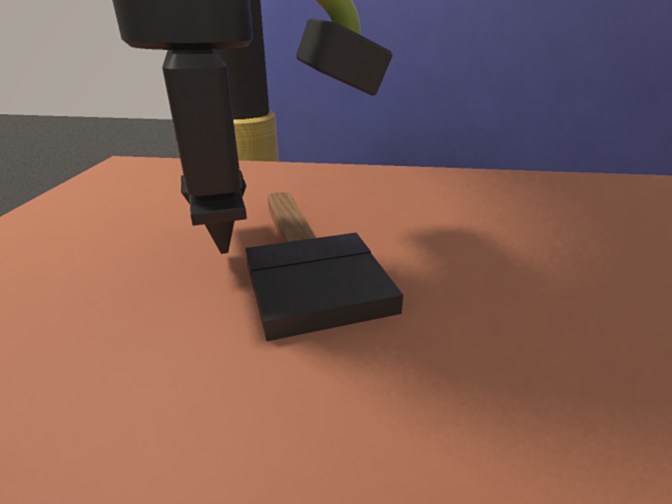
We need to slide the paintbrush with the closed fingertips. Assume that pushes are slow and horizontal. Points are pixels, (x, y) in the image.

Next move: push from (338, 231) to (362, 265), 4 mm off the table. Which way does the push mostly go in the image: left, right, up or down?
down

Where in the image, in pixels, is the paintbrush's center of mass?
(307, 258)

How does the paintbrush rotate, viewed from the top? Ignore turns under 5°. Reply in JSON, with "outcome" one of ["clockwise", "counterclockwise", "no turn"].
{"outcome": "clockwise"}
